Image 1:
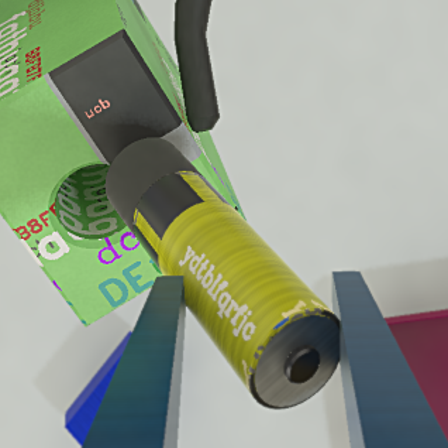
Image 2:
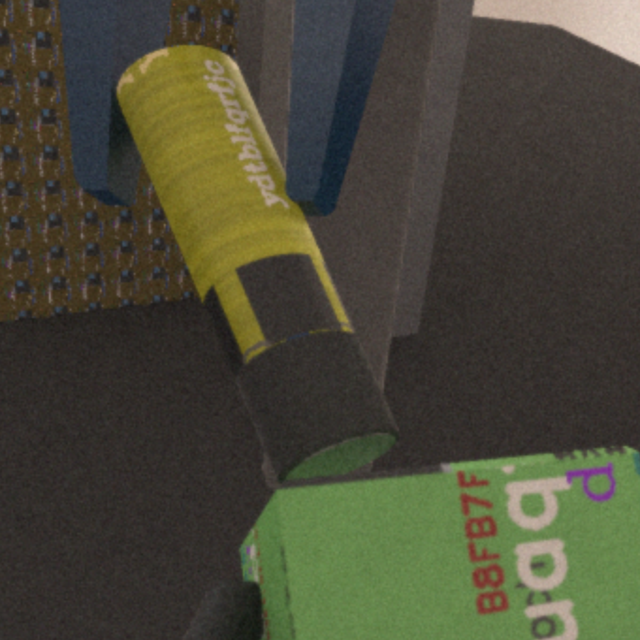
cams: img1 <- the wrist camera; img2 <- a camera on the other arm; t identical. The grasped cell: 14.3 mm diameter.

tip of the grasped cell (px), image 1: (143, 175)
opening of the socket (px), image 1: (98, 205)
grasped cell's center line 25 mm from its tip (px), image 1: (209, 254)
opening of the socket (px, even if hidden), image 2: (431, 498)
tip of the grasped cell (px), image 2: (341, 460)
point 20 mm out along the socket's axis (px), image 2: (407, 338)
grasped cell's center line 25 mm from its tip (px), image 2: (258, 266)
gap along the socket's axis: 5 mm
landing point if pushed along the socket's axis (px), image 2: (347, 504)
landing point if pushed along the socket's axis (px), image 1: (139, 160)
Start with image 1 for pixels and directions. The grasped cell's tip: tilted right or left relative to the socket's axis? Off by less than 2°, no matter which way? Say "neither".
left
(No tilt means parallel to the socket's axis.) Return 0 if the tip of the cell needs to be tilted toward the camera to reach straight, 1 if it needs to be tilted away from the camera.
1
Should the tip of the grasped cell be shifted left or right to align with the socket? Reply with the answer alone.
left
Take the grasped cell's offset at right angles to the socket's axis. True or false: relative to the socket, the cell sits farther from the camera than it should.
False
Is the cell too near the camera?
Yes
